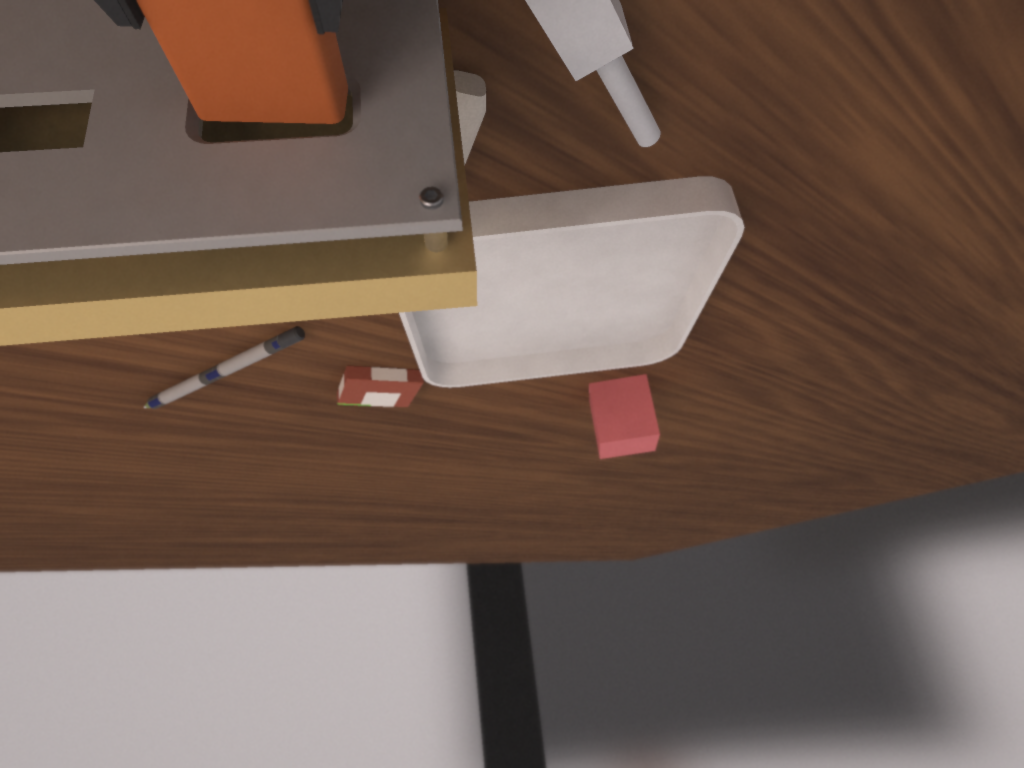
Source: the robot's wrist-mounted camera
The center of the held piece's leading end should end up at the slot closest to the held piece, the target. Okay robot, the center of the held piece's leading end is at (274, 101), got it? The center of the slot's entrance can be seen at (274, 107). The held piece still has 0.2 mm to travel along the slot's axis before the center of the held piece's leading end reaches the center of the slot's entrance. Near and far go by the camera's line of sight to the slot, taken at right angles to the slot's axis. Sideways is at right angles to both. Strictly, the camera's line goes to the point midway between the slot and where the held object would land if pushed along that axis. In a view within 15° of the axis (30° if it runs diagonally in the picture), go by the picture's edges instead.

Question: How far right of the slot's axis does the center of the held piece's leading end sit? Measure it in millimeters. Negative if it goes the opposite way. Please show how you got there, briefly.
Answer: Tip at (274, 101), slot at (274, 107)
Gap along the axis ≈ 0.2 mm
Pushed straight in, it lands at (275, 102)
Its miss has a component of 2.0 px right
Scale that way ≈ 4.84 px/mm
Offset = 2.0 / 4.84 = 0.4 mm
Final answer: 0.4
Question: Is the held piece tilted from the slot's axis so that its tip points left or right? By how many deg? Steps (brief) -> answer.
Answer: Tip at (274, 101)
20 mm back along its center line: (240, 11)
If it were straight, that would be at (240, 11)
The difference has a component of 0.1 px left
At about 5.65 px/mm, that's 0.1 / 5.65 = 0.0 mm
Its tail end leans asin(0.0 / 20) = 0° that way
Final answer: 0°
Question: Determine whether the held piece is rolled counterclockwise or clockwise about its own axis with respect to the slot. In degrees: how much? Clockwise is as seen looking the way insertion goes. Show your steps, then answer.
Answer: Across its tip, its midline runs from (204, 100) to (344, 103)
Matched to the slot, that would run from (203, 105) to (344, 97)
So it's rolled about 6° clockwise
Final answer: Clockwise, 6°
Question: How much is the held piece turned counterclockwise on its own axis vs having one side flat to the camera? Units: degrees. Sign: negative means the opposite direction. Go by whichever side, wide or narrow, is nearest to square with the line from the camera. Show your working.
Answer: Across its tip, its midline runs from (204, 100) to (344, 103)
Square to the camera, that would run from (204, 120) to (341, 83)
So it's rolled about 23° clockwise
Final answer: -23
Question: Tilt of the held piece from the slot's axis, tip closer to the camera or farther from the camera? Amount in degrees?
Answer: 0°
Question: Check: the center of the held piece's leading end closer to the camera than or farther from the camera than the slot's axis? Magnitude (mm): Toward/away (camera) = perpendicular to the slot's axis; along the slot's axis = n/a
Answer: Farther, 1.3 mm
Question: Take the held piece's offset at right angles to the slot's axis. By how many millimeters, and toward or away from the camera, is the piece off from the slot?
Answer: 1.3 mm away from the camera.
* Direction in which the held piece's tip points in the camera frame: [-0.03, 0.40, 0.92]
